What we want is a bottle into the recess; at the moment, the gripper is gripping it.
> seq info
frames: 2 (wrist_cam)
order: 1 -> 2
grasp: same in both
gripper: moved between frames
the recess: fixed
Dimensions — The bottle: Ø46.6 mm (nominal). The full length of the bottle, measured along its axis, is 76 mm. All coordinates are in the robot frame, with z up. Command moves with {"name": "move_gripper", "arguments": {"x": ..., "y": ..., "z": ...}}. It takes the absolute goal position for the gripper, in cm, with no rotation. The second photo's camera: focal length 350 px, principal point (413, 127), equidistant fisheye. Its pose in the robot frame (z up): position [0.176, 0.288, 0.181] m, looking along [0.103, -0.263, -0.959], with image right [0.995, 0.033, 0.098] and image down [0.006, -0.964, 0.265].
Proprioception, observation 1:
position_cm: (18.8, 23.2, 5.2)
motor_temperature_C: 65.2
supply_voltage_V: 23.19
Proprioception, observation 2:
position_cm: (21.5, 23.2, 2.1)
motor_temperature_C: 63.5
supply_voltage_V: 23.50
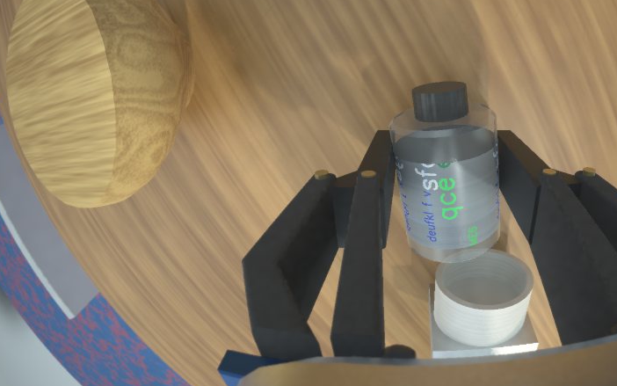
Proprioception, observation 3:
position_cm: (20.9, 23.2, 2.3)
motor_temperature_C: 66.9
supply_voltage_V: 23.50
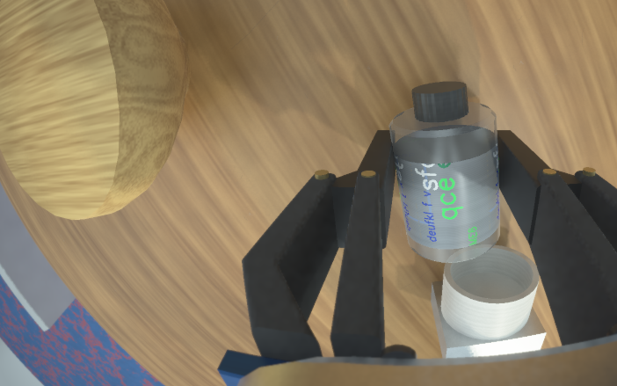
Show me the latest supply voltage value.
23.50 V
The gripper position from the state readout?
(20.9, 23.2, 2.3)
